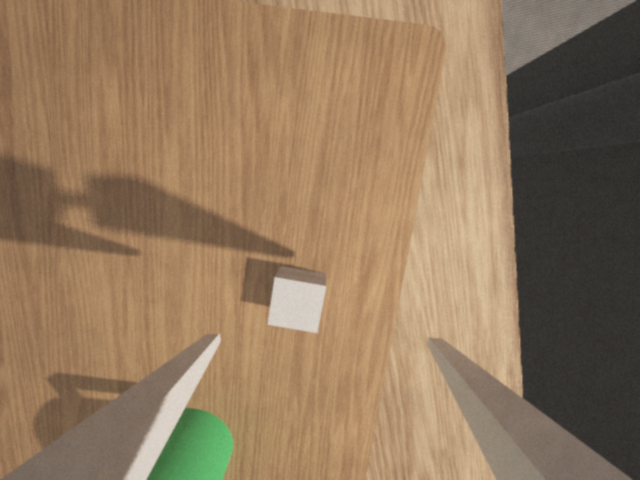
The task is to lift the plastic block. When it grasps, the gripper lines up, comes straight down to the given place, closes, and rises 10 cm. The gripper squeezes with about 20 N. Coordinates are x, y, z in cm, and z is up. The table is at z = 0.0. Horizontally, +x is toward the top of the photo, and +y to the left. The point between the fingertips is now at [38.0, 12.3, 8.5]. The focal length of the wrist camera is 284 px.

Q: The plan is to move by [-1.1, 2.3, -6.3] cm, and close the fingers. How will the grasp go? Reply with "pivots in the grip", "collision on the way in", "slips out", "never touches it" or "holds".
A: holds
